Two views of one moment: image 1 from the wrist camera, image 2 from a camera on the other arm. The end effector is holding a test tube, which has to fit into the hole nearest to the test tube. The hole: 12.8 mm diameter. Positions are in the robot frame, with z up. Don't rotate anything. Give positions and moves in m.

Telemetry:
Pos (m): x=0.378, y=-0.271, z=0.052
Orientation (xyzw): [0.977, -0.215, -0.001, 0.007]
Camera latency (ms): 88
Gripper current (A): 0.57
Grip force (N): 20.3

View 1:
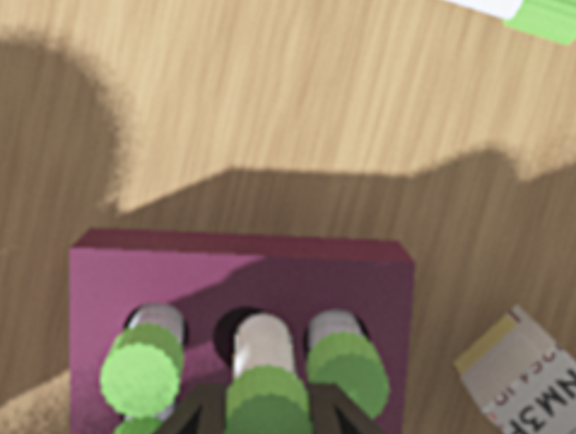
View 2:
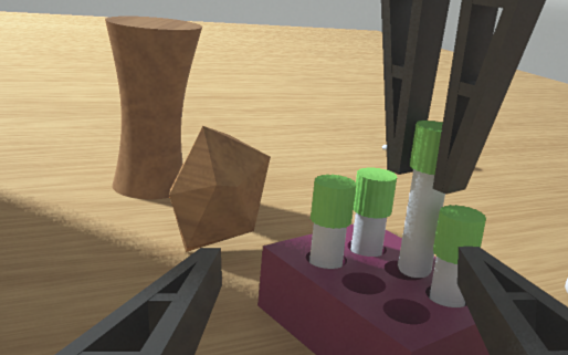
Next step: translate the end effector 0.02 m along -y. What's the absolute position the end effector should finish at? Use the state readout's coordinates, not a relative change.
x=0.378, y=-0.291, z=0.052
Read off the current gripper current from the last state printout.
0.57 A
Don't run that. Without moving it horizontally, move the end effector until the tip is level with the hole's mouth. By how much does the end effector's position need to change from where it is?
x=0.000, y=0.000, z=-0.001
